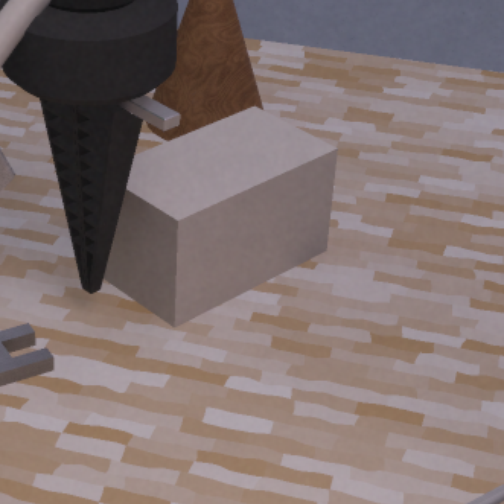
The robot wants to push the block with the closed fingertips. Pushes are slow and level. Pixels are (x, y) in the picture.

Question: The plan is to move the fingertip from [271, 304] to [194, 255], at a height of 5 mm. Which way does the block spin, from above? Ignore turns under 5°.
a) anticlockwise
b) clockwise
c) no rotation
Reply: b
